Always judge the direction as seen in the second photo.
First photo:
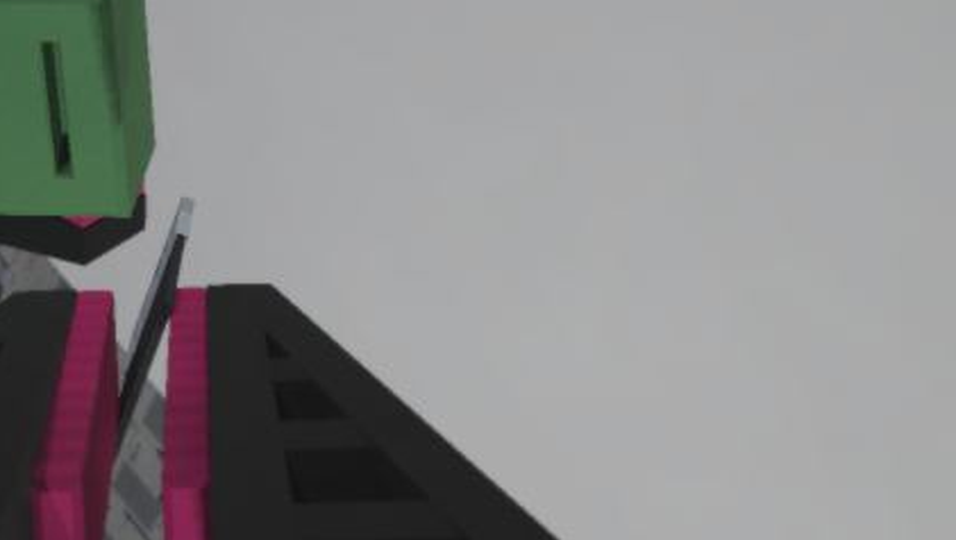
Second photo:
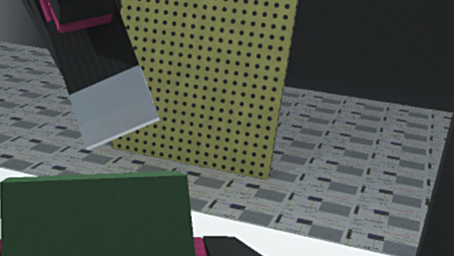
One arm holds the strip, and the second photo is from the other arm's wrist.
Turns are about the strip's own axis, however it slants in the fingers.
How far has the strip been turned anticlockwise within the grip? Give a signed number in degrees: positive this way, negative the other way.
21

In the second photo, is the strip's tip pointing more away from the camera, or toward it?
toward

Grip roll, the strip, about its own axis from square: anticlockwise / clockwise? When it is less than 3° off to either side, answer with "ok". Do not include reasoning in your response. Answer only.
anticlockwise
